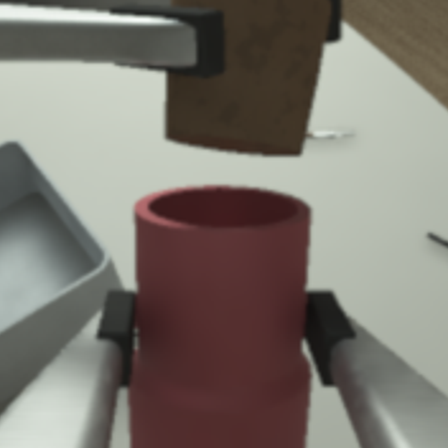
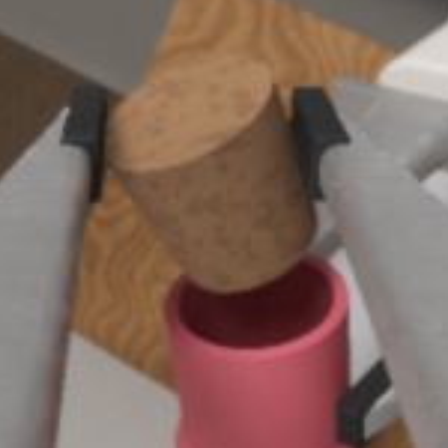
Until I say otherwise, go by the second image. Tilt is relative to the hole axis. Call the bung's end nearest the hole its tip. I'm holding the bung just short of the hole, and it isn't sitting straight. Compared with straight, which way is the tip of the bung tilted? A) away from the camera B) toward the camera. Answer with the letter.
A
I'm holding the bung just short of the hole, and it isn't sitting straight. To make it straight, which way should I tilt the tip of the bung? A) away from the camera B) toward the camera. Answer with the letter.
B
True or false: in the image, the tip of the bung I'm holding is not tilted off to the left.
True
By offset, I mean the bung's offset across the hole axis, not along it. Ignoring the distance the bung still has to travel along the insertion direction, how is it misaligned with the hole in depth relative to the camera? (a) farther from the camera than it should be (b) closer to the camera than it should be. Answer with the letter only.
a
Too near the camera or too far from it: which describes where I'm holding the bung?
Too far from it.
